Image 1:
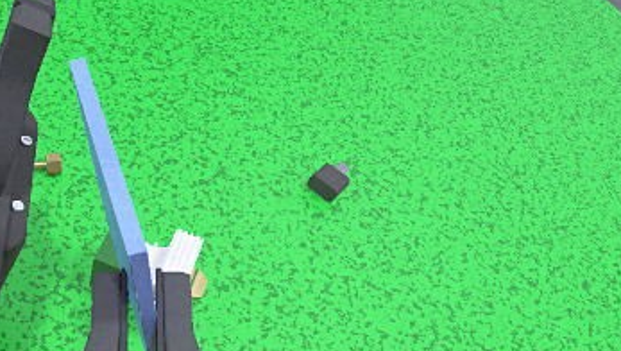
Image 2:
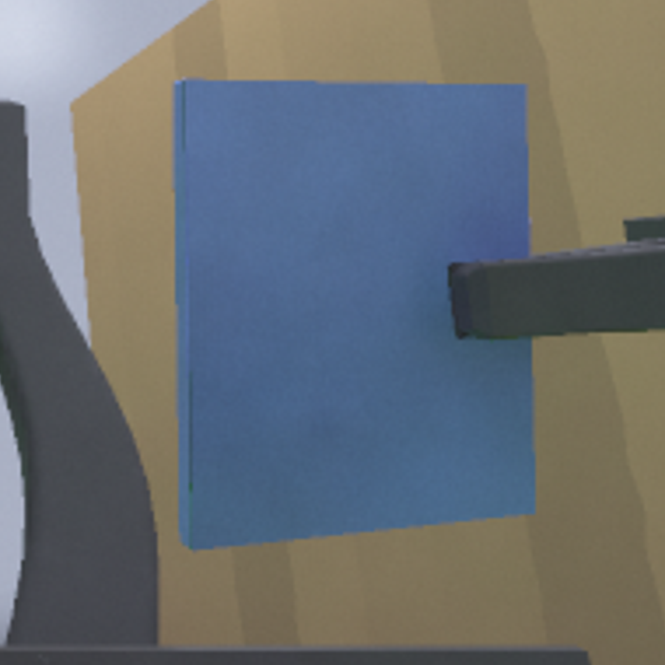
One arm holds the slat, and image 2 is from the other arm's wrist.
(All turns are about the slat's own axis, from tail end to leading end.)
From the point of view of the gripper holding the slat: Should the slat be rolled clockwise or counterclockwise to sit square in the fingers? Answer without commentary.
Clockwise
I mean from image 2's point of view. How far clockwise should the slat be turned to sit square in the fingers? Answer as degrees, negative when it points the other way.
-5
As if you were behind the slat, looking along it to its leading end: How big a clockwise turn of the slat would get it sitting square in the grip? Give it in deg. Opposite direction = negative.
5
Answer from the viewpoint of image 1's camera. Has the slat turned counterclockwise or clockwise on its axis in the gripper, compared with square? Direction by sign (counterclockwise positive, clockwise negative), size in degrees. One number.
5
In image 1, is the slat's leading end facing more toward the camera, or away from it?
Away
